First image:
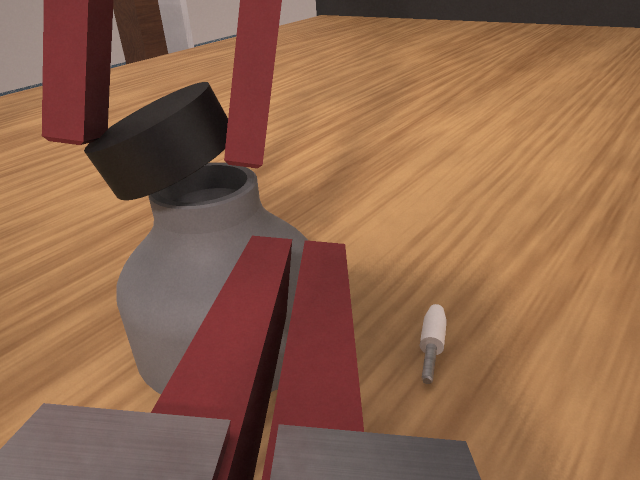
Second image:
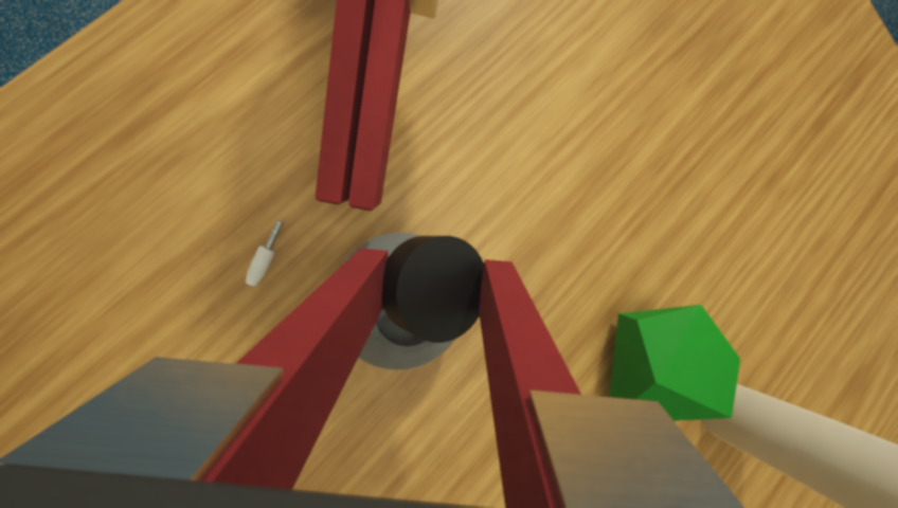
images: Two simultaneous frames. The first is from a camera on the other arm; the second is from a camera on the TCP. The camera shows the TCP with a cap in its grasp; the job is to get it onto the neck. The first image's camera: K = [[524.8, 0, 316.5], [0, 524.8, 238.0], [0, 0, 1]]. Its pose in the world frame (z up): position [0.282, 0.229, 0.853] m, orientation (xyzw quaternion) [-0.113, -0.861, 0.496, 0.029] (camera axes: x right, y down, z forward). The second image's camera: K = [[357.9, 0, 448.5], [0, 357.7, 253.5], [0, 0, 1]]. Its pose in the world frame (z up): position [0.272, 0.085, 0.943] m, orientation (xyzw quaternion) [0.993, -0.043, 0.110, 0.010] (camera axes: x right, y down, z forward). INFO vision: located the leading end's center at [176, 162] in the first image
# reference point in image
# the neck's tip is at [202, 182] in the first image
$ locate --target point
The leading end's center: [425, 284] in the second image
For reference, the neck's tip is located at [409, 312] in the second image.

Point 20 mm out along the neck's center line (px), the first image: [192, 127]
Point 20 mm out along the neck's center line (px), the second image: [414, 321]
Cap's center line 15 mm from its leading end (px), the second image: [444, 288]
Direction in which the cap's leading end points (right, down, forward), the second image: [-0.54, -0.05, 0.84]
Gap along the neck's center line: 14 mm
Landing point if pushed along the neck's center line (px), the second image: [420, 281]
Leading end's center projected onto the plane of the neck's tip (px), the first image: [184, 201]
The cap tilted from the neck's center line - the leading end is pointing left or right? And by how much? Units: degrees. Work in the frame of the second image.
Left, 20°
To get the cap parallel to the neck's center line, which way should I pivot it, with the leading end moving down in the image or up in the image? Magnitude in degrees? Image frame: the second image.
Down, 2°
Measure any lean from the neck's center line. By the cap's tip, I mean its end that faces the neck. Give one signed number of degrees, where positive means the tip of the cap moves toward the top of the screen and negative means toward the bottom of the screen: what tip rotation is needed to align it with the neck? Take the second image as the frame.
-2
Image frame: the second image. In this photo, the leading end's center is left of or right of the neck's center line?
Right
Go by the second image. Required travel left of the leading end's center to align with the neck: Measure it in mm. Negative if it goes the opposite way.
5
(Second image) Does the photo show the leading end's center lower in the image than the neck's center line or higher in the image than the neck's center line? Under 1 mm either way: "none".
Higher
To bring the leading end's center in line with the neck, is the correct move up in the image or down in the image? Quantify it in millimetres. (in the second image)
Down, 14 mm
